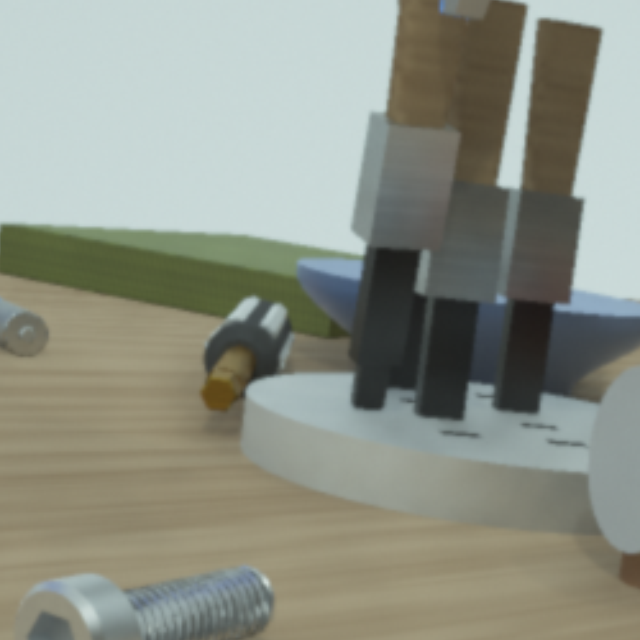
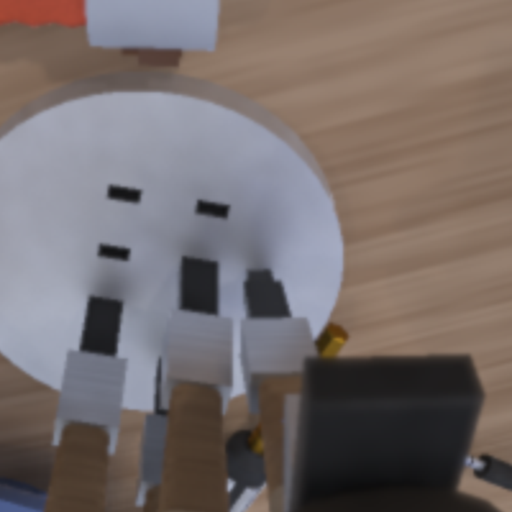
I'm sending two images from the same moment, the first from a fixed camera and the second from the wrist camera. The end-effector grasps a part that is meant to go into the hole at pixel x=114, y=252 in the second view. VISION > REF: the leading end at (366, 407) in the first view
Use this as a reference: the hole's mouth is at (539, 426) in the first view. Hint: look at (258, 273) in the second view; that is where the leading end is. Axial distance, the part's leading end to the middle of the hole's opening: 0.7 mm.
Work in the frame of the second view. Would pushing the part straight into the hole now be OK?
No. Tilt the part's back end 13° away from the viewer, pivoting on its leading end. Roll it 11° clockwise, as seen from its back end. Move the part 3.36 cm to the left and 0.38 cm toward the viewer. Then push it straight in.
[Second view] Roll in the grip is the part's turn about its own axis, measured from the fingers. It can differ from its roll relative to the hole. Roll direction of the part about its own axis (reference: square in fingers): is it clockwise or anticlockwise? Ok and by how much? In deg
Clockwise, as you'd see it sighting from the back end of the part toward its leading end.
Hard to tell from this view: probably between 18° clockwise and 11° anticlockwise. I'd look again from closer, or from another side.
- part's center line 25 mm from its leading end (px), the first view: (389, 275)
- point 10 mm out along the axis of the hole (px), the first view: (547, 374)
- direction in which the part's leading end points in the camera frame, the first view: [-0.20, 0.87, 0.44]
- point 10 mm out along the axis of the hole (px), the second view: (109, 278)
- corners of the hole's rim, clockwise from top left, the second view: (100, 244), (129, 249), (127, 260), (98, 255)
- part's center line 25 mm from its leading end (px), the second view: (269, 323)
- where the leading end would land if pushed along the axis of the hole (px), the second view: (258, 271)
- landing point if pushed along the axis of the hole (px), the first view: (366, 411)
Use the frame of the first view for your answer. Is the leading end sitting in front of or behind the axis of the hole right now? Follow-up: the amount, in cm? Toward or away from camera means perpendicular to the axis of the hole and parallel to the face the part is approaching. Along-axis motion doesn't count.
in front, 1.06 cm
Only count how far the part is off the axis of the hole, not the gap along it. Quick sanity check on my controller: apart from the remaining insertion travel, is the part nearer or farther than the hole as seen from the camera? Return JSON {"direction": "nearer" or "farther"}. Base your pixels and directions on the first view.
{"direction": "nearer"}
